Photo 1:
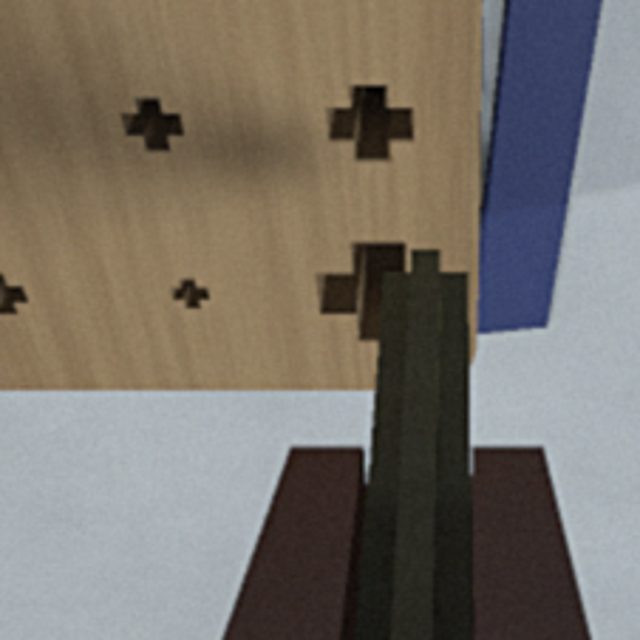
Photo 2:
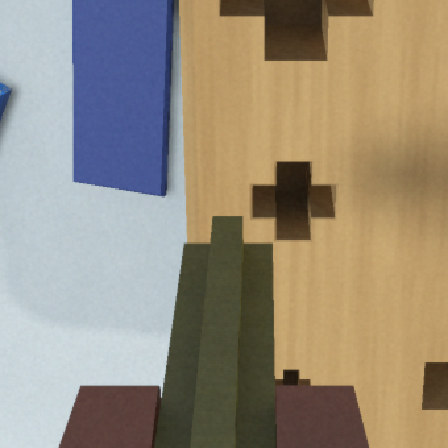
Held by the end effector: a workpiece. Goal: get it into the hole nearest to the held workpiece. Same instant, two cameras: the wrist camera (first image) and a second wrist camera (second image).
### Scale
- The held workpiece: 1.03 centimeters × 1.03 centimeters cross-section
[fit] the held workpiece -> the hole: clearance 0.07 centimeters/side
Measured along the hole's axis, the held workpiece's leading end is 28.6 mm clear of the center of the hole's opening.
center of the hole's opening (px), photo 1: (370, 125)
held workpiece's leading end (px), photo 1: (426, 282)
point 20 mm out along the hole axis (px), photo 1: (360, 209)
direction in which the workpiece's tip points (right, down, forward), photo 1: [0.00, -0.70, 0.71]
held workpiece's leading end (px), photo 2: (228, 257)
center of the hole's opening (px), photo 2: (293, 202)
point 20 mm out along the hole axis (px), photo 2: (297, 262)
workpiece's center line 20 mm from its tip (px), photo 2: (223, 339)
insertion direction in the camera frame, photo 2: [0.00, -0.47, 0.88]
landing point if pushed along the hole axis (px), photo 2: (233, 170)
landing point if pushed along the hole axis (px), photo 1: (431, 154)

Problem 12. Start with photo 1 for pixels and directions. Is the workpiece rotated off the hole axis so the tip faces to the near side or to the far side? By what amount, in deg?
0 degrees

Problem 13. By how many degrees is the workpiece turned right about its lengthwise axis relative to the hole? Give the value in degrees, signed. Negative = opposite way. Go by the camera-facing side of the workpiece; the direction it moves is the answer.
0

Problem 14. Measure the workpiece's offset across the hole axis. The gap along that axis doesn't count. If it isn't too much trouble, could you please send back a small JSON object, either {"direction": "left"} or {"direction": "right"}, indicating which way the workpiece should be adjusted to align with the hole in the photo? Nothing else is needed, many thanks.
{"direction": "left"}

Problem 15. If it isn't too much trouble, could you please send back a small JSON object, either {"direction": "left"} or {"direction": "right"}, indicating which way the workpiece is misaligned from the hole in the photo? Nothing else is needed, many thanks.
{"direction": "right"}

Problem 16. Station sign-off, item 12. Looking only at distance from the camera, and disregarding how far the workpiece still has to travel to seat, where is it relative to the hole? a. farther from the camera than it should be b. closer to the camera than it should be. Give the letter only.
a

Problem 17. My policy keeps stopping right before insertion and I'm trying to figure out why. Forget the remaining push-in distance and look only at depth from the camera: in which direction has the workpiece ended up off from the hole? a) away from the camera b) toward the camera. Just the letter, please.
a

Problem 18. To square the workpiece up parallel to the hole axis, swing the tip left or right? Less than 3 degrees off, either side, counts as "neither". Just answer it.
neither
